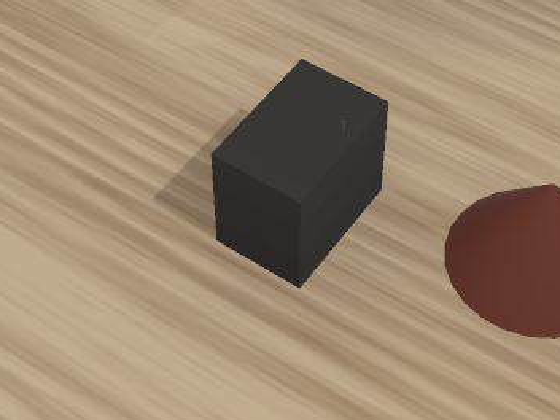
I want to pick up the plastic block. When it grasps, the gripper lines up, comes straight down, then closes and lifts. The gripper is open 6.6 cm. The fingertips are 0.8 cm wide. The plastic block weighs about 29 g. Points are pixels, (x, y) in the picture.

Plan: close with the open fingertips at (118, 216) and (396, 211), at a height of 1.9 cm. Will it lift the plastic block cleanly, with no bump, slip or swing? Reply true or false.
false
